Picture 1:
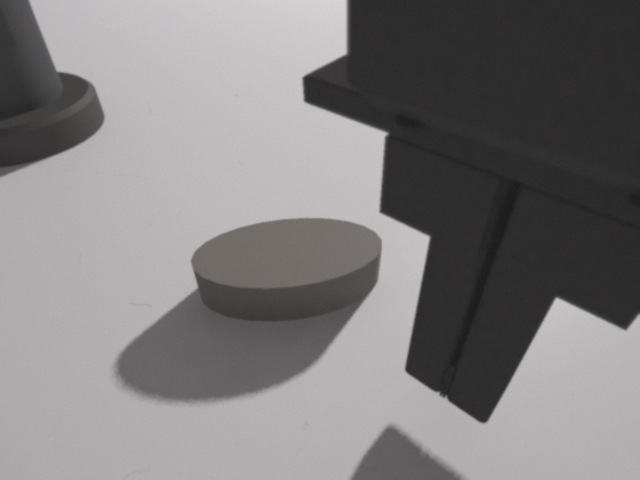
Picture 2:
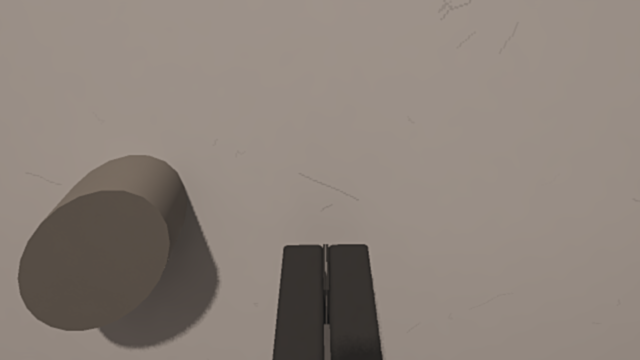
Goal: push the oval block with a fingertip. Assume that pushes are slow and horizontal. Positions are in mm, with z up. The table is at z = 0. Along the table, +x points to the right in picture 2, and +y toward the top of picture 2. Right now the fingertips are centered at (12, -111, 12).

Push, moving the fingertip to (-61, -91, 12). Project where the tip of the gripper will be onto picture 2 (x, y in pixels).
(64, 209)

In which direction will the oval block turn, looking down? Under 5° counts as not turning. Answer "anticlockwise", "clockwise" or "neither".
anticlockwise

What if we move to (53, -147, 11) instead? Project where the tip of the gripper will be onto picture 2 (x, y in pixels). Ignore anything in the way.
(437, 329)

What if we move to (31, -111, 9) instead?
(386, 254)
